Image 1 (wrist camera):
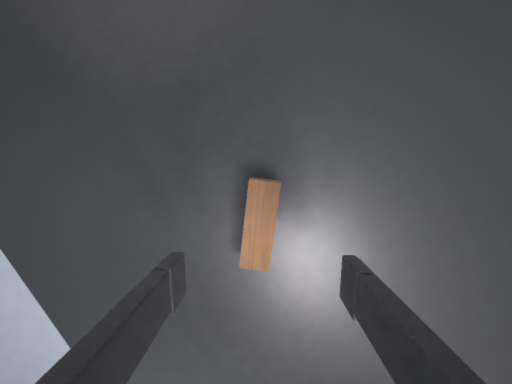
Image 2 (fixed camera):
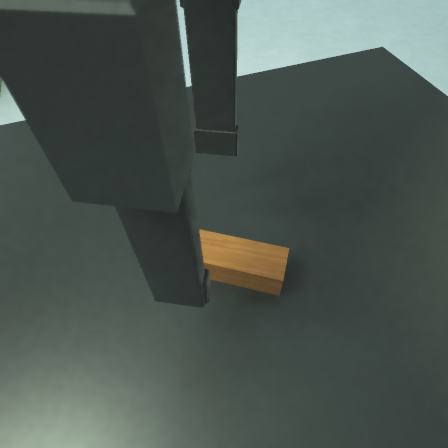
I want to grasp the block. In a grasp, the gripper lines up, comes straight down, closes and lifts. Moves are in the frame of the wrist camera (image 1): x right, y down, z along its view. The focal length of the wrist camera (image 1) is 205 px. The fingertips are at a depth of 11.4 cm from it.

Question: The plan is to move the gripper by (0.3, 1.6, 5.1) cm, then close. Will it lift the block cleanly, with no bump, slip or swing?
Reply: Yes

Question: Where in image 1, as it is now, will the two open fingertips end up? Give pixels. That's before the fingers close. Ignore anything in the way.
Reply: (211, 268) and (318, 270)

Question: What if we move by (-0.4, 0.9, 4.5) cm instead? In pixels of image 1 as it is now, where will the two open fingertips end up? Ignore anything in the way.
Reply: (200, 262) and (311, 264)

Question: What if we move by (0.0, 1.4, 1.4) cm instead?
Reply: (192, 286) and (331, 289)
